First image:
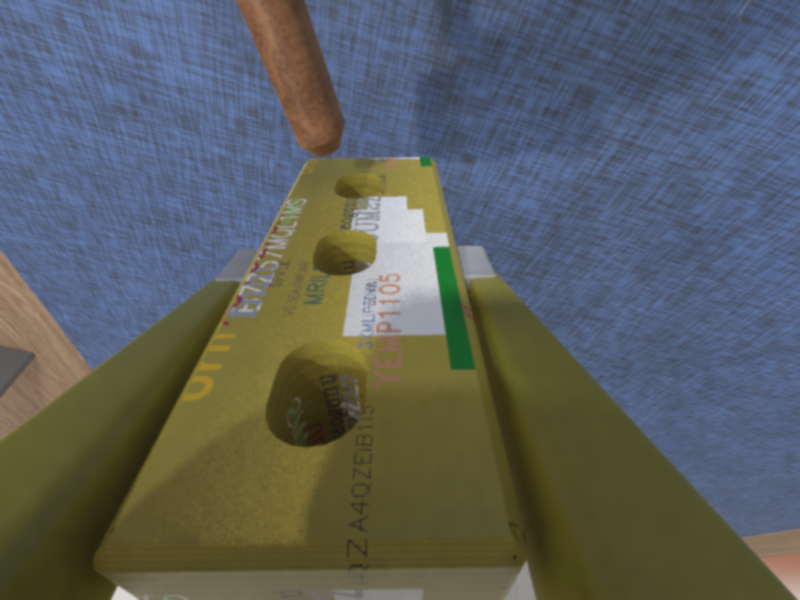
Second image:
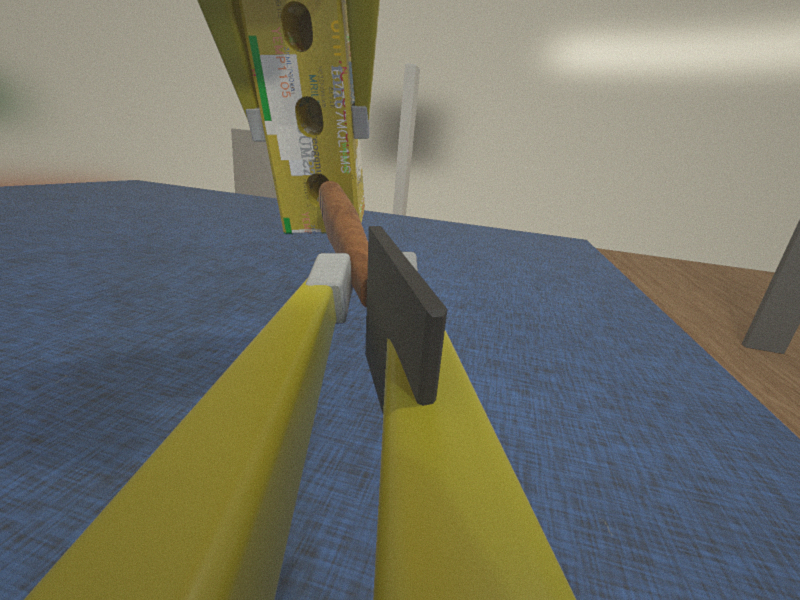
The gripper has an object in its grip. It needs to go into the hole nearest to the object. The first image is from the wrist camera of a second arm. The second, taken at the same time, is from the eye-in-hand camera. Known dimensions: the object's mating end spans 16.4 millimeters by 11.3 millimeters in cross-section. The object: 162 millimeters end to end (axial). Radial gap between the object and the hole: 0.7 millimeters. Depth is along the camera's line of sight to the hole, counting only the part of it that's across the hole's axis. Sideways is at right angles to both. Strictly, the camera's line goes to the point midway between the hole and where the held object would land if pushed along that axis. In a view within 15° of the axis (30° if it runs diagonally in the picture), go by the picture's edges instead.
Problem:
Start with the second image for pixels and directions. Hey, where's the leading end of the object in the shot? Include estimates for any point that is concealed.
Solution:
(330, 196)
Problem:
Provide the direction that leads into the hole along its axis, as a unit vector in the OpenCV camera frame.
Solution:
[-0.01, -0.53, 0.85]
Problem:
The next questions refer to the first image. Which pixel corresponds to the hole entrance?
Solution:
(358, 185)
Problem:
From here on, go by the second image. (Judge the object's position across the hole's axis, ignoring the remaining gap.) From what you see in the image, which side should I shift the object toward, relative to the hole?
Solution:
The left
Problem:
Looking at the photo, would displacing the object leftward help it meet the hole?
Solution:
Yes
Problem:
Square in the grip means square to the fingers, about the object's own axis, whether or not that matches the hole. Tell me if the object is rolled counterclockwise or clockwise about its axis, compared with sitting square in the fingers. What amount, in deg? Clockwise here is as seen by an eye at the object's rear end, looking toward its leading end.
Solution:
4.7° clockwise
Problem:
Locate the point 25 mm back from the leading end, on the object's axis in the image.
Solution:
(334, 206)
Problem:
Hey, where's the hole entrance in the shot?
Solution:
(319, 190)
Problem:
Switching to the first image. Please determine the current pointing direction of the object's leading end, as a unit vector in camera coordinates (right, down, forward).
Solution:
[0.24, 0.68, 0.69]
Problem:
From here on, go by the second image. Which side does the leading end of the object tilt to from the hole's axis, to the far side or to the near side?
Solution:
Far side
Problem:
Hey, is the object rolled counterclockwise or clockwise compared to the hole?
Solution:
Clockwise
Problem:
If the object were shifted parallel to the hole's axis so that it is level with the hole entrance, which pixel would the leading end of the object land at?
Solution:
(332, 190)
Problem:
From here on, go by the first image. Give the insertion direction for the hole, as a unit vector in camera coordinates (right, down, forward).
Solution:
[0.01, 0.78, 0.62]
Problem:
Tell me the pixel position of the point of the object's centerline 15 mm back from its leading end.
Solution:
(304, 85)
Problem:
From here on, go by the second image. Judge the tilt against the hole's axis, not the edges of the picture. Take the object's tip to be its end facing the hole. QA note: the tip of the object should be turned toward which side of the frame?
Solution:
Right
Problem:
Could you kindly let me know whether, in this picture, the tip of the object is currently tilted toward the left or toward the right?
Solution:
The tip is tilted toward the left.
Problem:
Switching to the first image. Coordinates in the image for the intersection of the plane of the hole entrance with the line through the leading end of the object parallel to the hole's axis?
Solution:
(332, 185)
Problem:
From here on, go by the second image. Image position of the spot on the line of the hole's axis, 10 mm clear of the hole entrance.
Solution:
(315, 196)
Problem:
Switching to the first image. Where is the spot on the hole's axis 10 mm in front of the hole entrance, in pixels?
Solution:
(355, 147)
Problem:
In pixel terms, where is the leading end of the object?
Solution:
(327, 147)
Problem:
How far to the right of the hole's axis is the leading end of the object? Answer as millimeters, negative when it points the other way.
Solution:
-7
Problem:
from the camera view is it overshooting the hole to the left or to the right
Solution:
to the left
